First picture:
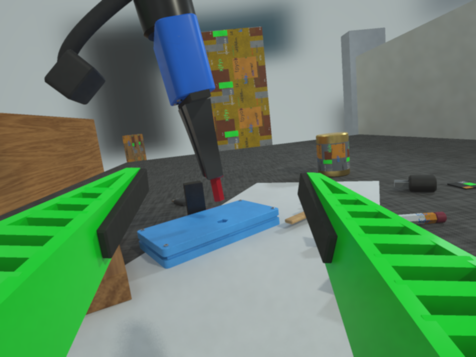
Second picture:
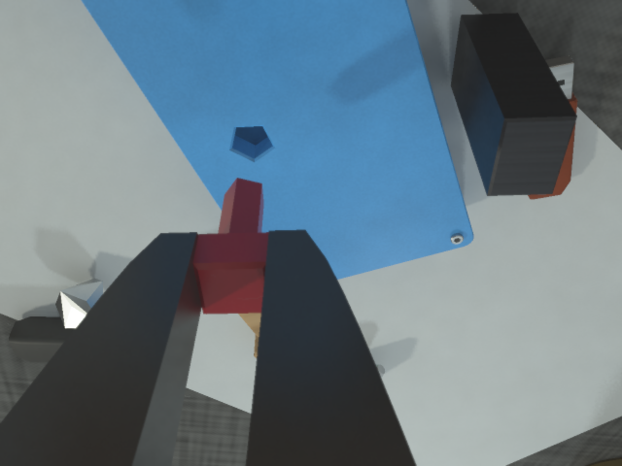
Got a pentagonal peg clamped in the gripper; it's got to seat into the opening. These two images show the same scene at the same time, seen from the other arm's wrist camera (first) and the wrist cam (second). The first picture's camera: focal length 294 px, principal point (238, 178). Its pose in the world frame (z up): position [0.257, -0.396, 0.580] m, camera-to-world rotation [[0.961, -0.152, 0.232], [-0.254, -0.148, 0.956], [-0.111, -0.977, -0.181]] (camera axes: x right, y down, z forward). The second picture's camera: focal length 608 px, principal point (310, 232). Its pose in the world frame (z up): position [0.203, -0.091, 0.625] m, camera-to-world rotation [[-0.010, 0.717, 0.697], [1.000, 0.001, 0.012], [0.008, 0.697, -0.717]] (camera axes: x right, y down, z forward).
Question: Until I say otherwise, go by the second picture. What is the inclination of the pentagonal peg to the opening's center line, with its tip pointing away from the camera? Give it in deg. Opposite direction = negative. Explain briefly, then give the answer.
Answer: Tip at (245, 192)
30 mm back along its center line: (235, 273)
If it were straight, that would be at (236, 280)
The difference has a component of 6.6 px toward the camera
At about 3.0 px/mm, that's 6.6 / 3.0 = 2.2 mm
Its tail end leans asin(2.2 / 30) = 4° that way, so its tip points away from the camera
Final answer: +4

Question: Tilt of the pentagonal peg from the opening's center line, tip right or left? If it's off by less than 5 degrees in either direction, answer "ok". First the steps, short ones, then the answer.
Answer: Tip at (245, 192)
30 mm back along its center line: (235, 273)
If it were straight, that would be at (236, 280)
The difference has a component of 1.4 px left
At about 4.57 px/mm, that's 1.4 / 4.57 = 0.3 mm
Its tail end leans asin(0.3 / 30) = 1° that way, so its tip points right
Final answer: ok

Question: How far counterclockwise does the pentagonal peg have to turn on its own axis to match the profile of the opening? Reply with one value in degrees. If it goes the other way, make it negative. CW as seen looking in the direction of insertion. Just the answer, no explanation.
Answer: +20
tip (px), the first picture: (219, 200)
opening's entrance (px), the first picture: (222, 220)
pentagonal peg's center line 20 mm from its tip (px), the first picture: (215, 181)
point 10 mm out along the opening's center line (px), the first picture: (220, 211)
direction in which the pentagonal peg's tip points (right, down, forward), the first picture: [0.18, 0.96, 0.20]
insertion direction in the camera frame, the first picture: [0.11, 0.98, 0.18]
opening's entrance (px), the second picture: (251, 142)
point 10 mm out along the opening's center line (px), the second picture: (249, 164)
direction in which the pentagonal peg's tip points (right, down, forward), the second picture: [-0.01, -0.64, 0.77]
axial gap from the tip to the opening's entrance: 22.1 mm
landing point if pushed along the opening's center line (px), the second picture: (251, 142)
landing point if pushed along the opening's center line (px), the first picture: (221, 220)
